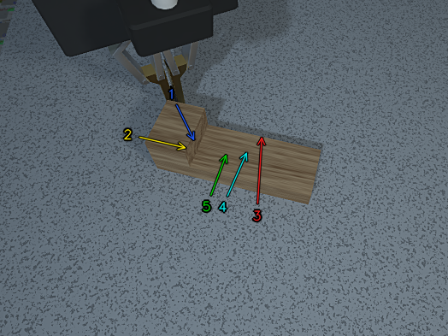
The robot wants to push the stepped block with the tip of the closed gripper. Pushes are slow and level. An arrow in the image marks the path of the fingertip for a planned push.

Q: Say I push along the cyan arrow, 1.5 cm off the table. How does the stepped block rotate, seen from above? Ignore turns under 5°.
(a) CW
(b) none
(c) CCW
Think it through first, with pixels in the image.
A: The push goes from (227, 196) to (246, 153).
In the image, it goes mostly up.
The center of mass is at (224, 152).
The push's line passes right of the center of mass.
Pushing up, right of the center of mass, turns it counterclockwise.
Answer: c
